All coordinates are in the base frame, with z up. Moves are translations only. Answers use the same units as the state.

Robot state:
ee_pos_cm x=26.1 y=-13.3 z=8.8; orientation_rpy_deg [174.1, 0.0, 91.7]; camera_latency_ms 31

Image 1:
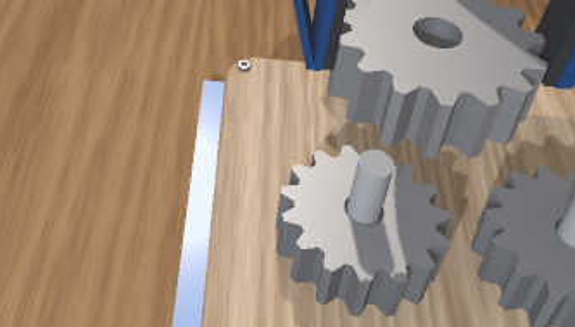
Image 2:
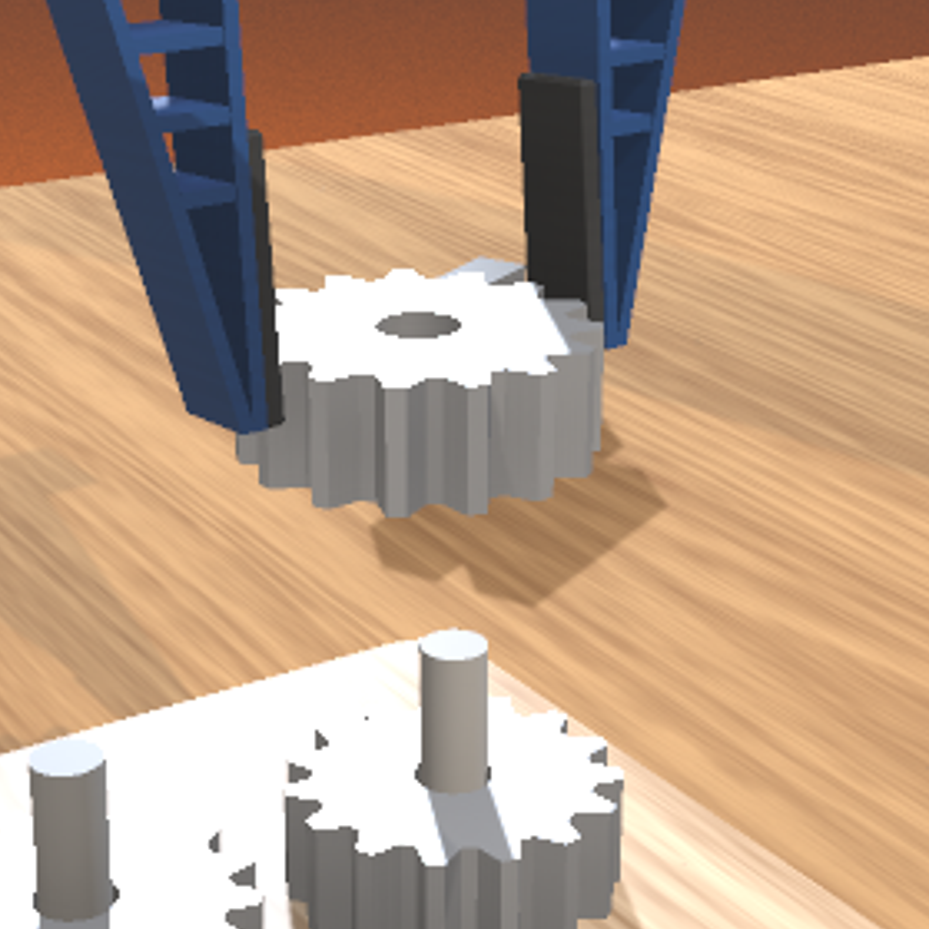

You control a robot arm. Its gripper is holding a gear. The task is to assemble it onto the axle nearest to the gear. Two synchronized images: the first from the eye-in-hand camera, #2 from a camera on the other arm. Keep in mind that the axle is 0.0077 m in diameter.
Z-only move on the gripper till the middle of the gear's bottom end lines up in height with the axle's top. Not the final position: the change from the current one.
x=0.0 y=0.0 z=-2.5
